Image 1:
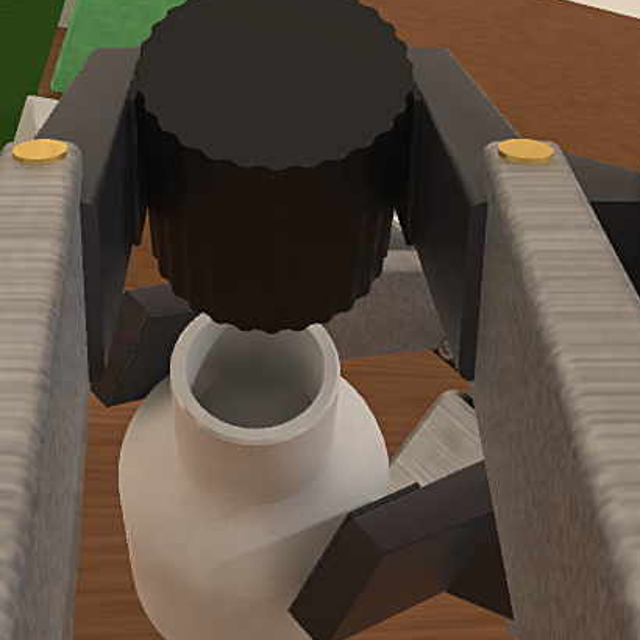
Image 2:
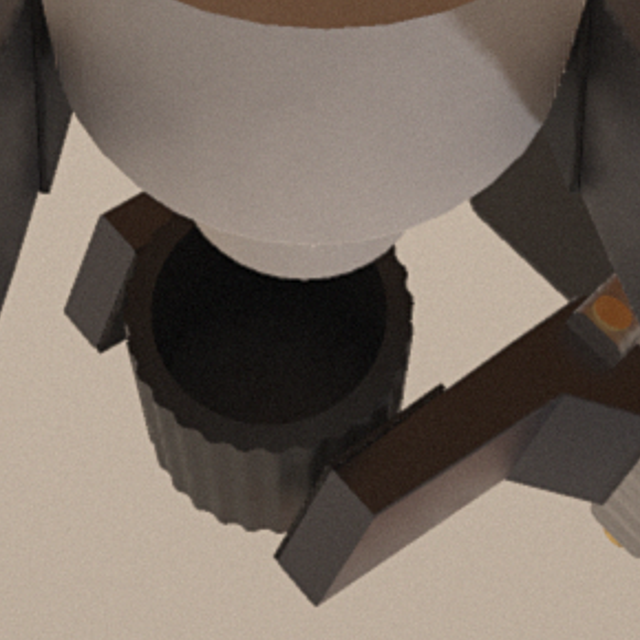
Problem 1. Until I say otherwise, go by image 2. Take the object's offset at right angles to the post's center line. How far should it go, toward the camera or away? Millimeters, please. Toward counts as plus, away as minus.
-5 mm
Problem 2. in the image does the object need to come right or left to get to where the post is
right
